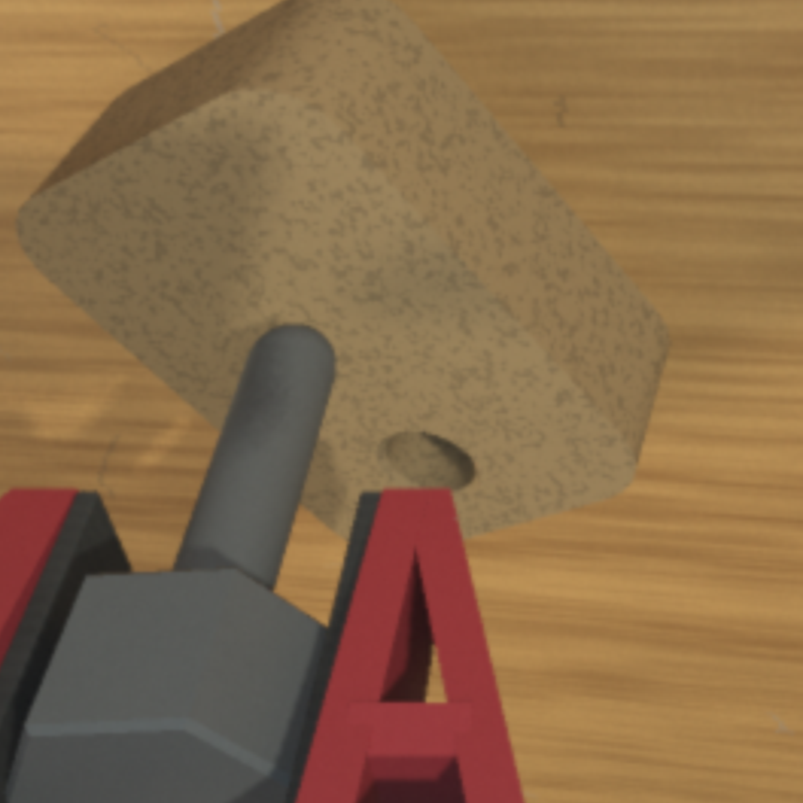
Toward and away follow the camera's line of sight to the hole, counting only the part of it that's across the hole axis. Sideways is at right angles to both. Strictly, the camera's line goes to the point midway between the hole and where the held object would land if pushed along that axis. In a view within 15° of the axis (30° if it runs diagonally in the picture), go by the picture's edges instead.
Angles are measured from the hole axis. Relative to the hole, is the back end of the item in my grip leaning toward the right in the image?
Yes
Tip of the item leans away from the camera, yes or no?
Yes
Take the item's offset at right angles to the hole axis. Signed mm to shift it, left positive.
-15.7 mm
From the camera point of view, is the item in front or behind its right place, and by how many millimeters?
In front, 14.6 mm
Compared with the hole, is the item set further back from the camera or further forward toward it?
Further forward
